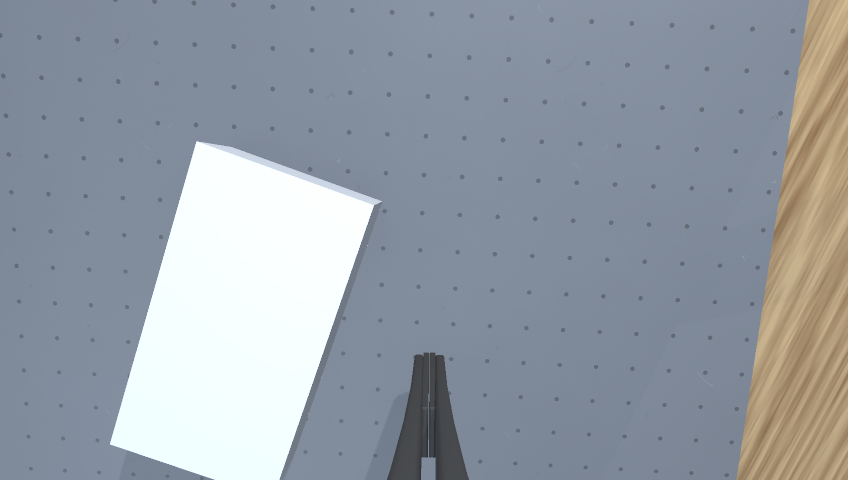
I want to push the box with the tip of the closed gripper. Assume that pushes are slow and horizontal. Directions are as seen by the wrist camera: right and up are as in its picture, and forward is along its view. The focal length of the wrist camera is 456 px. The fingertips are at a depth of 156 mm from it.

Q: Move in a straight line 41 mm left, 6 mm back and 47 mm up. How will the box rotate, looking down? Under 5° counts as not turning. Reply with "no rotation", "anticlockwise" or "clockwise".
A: anticlockwise

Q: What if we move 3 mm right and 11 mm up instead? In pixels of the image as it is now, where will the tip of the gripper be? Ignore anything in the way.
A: (437, 341)
